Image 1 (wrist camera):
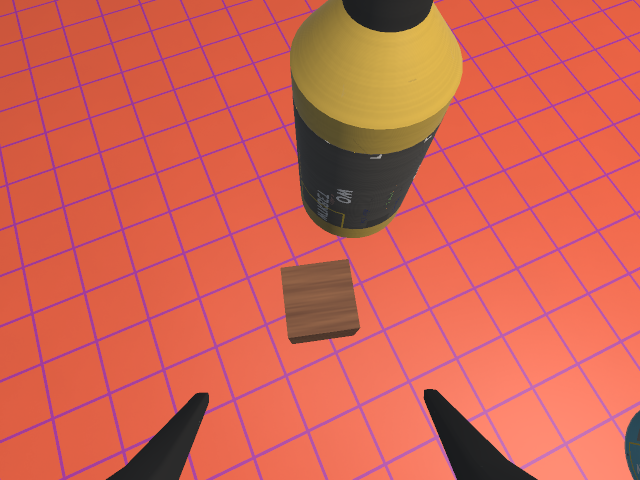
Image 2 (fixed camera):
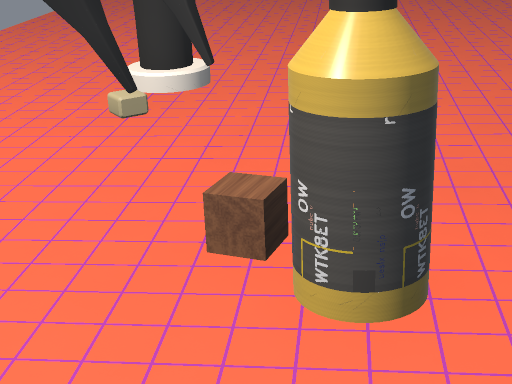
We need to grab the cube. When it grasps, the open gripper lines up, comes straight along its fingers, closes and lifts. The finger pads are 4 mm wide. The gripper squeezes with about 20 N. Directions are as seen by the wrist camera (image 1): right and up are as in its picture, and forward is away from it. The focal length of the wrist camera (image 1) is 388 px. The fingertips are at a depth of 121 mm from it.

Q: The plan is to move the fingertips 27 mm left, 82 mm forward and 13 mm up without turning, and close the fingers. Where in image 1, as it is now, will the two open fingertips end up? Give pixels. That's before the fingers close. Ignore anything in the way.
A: (202, 309) and (331, 308)

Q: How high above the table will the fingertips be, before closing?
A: 16 mm

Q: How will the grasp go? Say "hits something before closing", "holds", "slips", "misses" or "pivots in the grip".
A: hits something before closing

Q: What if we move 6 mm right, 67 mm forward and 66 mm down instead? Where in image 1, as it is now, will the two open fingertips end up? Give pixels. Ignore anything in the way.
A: (260, 477) and (398, 474)

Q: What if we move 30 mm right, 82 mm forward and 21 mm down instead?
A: (311, 373) and (439, 371)

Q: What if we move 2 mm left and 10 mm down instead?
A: (201, 429) and (416, 425)

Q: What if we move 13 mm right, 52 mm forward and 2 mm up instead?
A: (272, 345) and (423, 343)
